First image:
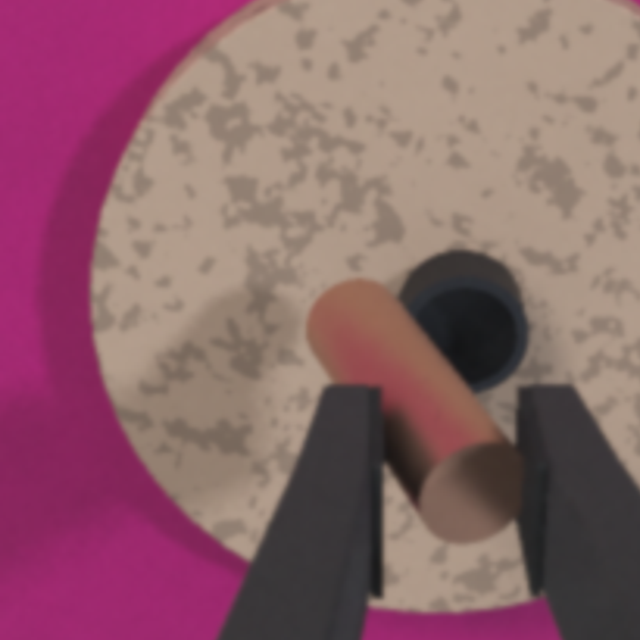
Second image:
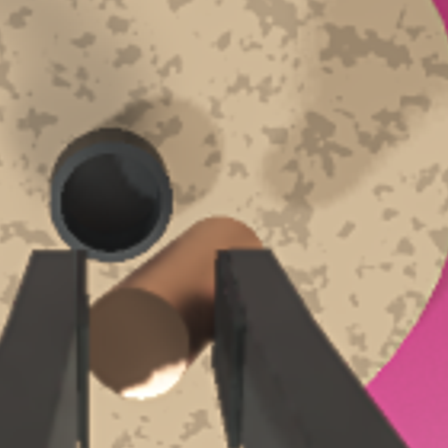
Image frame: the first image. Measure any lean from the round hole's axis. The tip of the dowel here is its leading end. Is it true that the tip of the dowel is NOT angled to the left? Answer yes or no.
no
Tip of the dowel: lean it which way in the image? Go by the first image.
Right
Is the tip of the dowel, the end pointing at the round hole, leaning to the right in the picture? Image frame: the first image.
No
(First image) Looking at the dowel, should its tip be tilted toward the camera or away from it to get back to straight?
away
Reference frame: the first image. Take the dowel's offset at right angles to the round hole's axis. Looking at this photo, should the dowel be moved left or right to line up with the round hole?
It should be moved right.
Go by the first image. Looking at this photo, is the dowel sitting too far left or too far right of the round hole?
It's sitting too far left.
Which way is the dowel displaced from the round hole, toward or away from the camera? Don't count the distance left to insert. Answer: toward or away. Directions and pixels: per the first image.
toward
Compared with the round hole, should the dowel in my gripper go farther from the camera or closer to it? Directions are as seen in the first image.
It should go farther from the camera.
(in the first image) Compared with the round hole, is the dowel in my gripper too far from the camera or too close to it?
It's too close to the camera.
